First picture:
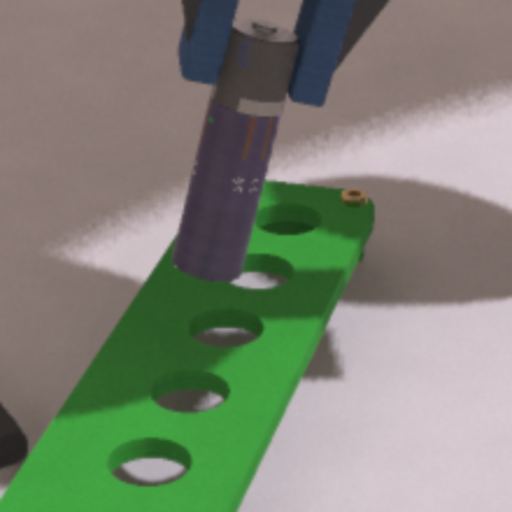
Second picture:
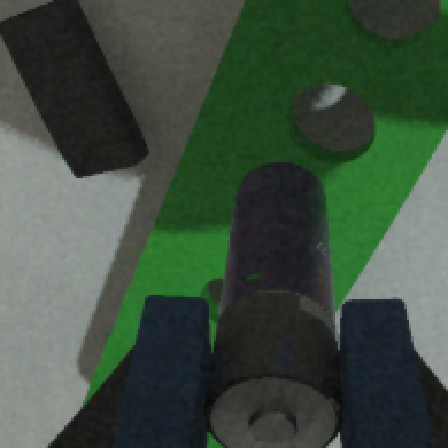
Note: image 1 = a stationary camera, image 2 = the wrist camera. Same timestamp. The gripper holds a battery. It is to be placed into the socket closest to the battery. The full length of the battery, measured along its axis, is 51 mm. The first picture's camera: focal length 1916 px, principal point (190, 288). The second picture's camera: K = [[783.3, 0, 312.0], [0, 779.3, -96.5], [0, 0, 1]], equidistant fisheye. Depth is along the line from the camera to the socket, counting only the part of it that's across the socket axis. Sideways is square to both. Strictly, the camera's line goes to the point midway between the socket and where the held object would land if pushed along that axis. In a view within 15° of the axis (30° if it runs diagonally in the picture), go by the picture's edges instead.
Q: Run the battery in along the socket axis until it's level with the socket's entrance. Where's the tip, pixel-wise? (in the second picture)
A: (306, 148)
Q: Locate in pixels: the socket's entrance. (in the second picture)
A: (331, 124)
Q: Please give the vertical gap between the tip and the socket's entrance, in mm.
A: 17.3
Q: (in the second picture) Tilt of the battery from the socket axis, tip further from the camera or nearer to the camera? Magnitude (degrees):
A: 10° further
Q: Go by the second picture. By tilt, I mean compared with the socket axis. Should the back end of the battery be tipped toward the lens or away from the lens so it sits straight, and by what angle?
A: Away from the lens, 10°
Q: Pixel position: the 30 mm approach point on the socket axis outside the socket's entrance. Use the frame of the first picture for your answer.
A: (224, 197)
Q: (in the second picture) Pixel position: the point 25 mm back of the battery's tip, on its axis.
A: (277, 289)
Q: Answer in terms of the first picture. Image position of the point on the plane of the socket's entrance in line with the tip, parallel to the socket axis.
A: (207, 342)
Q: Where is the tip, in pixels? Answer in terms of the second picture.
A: (281, 200)
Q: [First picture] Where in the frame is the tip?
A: (206, 267)
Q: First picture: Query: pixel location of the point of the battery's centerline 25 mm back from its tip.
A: (234, 152)
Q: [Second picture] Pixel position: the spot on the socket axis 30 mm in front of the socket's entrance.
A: (287, 220)
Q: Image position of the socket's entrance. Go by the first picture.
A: (225, 327)
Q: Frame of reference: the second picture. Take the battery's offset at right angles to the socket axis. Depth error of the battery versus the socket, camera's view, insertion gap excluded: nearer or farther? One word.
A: farther
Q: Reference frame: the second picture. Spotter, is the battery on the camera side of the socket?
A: No
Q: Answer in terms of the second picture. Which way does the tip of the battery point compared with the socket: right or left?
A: Left
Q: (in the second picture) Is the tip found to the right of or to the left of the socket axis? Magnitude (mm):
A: 2.2 mm left
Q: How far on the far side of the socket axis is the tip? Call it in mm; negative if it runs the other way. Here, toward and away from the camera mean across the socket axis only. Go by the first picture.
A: -5.8
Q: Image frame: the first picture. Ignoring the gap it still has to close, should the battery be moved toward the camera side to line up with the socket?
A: No
